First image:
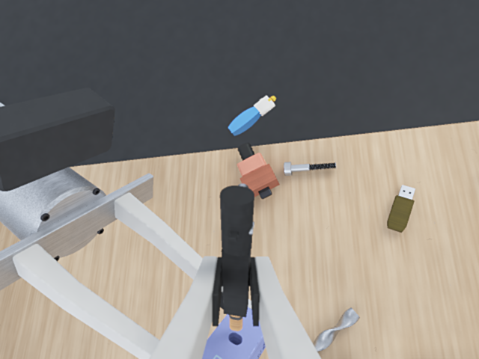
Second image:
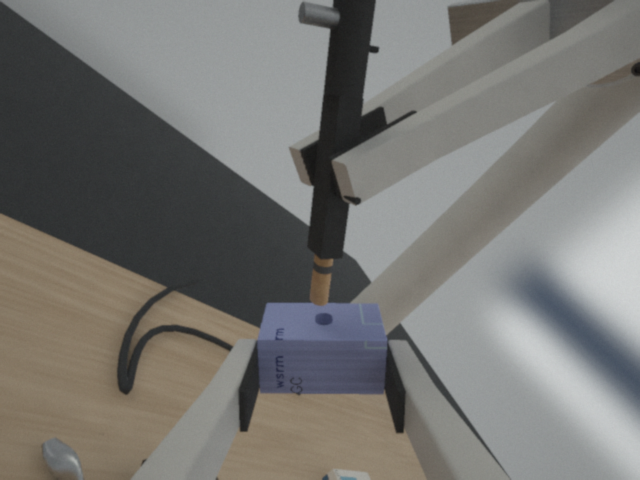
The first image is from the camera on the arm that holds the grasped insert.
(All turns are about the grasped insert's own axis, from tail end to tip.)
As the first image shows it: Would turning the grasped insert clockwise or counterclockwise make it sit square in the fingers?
Counterclockwise
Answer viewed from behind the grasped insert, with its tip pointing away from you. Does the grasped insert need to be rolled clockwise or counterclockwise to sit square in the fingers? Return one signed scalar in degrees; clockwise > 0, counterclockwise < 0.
-10
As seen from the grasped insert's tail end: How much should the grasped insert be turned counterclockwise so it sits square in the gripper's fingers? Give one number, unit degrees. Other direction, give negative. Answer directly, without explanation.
10
